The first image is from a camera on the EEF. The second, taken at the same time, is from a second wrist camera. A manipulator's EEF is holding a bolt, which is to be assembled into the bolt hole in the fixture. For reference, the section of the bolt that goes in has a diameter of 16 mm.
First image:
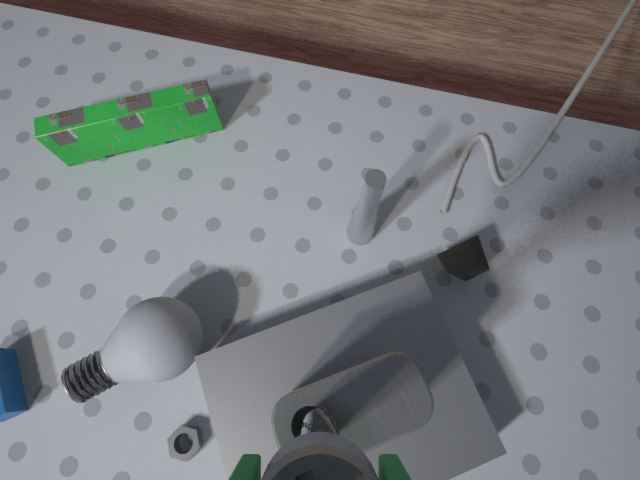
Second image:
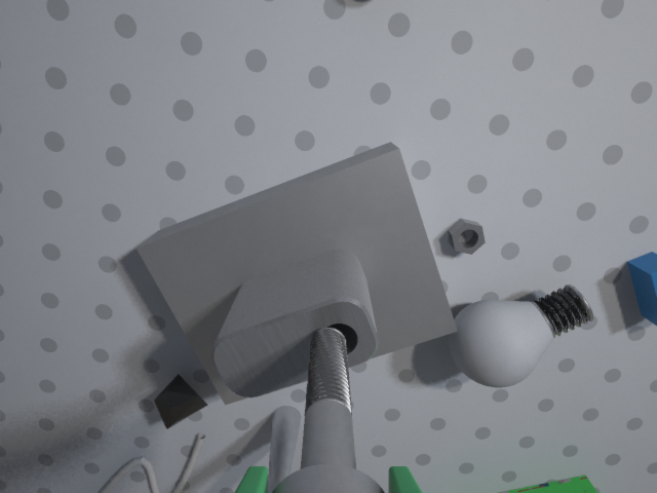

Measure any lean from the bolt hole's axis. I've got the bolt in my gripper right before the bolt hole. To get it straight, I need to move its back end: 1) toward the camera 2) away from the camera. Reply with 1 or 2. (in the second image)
2
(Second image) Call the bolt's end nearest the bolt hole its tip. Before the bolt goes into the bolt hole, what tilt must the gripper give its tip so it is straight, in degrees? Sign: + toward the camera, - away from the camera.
+5.0°
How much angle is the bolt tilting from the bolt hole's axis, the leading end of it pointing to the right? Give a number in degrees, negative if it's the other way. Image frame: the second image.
-0.2
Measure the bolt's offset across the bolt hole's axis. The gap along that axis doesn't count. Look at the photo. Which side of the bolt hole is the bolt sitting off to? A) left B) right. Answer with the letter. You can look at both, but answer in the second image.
A
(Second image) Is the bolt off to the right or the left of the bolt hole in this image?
The left
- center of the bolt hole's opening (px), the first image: (309, 425)
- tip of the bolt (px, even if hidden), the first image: (319, 425)
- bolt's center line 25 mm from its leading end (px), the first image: (319, 438)
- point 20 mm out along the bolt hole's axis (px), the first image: (308, 430)
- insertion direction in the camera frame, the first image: [0.00, 0.33, 0.94]
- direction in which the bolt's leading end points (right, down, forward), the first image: [0.00, 0.25, 0.97]
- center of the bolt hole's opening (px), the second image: (339, 339)
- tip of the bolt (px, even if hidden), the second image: (328, 342)
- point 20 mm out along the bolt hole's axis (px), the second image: (340, 367)
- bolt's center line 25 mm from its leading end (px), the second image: (328, 374)
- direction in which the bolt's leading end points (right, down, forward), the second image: [0.00, -0.25, 0.97]
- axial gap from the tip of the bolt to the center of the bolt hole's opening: 2 mm
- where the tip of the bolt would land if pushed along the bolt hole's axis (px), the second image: (328, 340)
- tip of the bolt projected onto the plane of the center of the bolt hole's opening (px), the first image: (319, 425)
